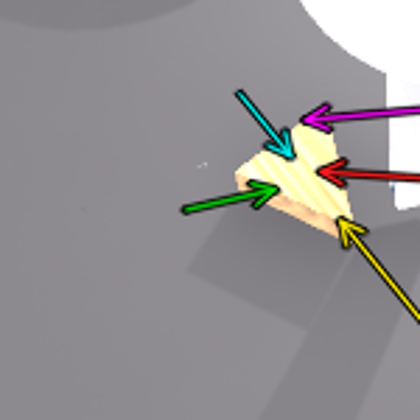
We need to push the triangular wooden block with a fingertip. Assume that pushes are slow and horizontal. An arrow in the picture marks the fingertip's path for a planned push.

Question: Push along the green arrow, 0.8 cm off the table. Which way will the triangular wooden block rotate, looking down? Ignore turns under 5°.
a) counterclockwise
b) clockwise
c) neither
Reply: b
